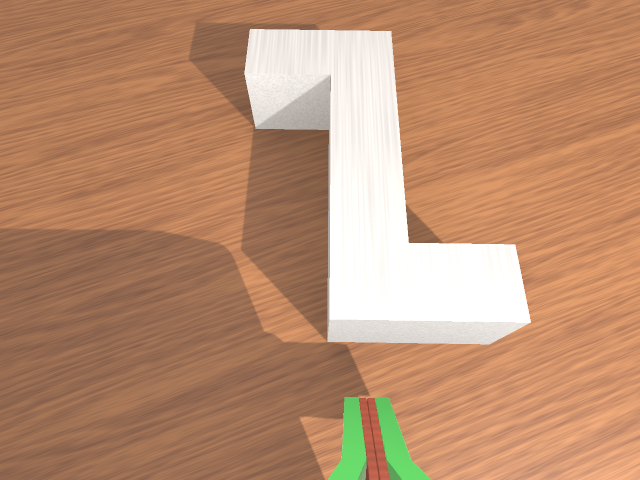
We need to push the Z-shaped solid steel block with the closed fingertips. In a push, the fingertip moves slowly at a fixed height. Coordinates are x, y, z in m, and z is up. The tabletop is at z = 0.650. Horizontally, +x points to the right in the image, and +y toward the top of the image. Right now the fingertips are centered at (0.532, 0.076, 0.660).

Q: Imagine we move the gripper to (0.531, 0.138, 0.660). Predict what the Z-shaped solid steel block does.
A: It slides along with almost no turn.

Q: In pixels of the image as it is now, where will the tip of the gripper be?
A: (357, 239)

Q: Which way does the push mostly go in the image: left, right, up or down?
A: up

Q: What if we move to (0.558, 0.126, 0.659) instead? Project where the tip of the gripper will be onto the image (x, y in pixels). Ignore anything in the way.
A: (429, 269)

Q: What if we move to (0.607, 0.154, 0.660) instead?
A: (545, 201)

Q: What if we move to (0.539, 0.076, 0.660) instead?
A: (387, 416)
